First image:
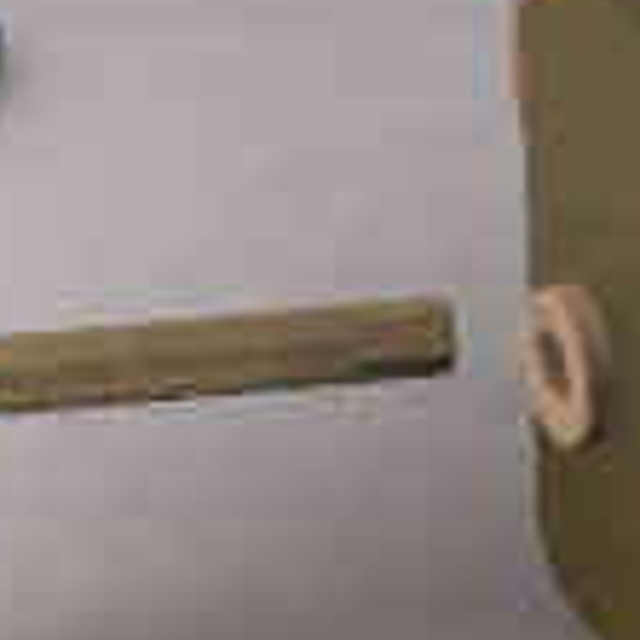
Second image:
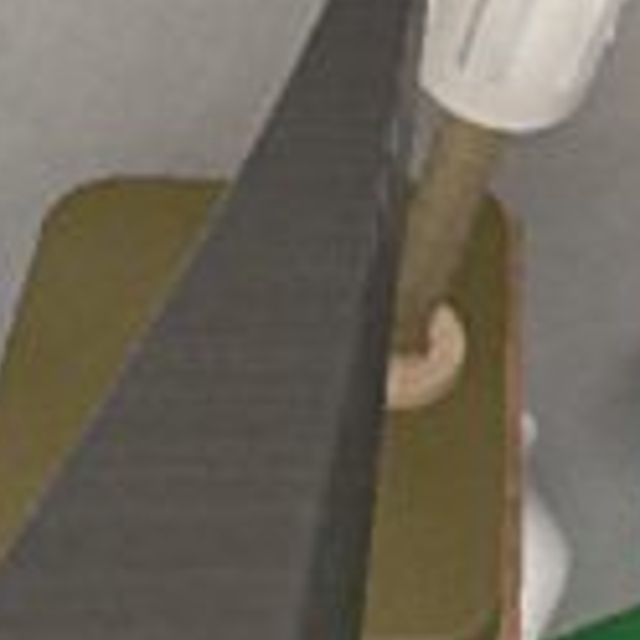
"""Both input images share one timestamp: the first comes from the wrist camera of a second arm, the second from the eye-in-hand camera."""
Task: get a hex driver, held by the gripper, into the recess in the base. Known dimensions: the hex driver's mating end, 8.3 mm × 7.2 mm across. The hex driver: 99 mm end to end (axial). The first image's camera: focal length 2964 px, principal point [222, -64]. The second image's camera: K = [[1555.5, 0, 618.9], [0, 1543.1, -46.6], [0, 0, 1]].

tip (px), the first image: [450, 334]
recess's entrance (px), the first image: [551, 369]
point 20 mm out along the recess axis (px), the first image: [376, 409]
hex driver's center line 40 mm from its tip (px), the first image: [68, 369]
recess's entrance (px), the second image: [403, 340]
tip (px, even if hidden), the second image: [396, 334]
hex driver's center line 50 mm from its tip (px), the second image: [487, 92]
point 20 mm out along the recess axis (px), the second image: [399, 254]
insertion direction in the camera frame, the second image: [-0.07, 0.75, 0.66]
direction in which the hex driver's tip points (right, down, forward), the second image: [-0.30, 0.71, 0.63]
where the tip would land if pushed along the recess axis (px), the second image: [399, 381]
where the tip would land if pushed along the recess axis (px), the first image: [550, 312]

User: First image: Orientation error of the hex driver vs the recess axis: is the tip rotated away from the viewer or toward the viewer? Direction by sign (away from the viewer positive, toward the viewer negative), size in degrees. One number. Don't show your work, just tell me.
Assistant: -11.5

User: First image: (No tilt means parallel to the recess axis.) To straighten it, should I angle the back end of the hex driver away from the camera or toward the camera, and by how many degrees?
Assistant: Toward the camera, 11.5 degrees

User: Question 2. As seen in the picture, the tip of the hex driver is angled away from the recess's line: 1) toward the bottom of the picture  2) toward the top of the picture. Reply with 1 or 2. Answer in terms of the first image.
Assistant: 1

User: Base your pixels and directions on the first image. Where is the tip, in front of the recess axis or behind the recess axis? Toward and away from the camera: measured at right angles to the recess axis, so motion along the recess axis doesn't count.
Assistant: in front

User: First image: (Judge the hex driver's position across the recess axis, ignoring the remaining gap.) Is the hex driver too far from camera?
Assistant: No

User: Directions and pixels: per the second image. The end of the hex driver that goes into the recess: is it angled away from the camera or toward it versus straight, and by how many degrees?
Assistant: Away from the camera, 2.1°

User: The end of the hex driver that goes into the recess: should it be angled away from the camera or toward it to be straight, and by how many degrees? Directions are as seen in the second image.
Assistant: Toward the camera, 2.1°

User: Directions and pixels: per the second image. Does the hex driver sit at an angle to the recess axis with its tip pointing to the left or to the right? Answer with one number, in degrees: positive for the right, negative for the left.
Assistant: -13.4

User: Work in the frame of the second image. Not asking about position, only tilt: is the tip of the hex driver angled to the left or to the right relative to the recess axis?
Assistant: left
